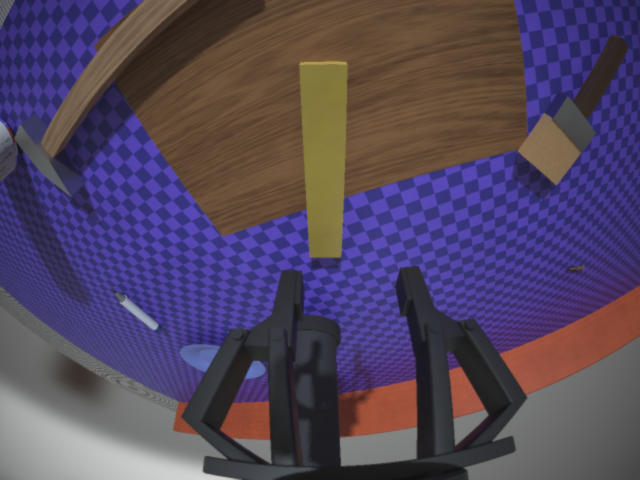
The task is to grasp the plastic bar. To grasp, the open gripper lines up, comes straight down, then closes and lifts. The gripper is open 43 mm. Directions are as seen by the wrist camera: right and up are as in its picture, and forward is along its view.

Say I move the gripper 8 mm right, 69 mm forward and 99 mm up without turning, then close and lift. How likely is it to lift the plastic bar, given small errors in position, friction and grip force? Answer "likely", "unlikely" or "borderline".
unlikely
